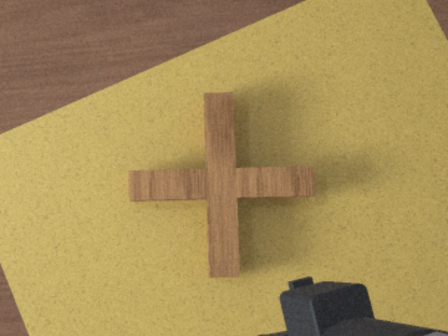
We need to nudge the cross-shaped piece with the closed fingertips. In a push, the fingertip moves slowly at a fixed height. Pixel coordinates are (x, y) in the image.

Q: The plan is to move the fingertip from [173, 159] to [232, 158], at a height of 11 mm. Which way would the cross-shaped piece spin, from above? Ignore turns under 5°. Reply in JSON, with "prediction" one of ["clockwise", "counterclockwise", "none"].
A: {"prediction": "clockwise"}
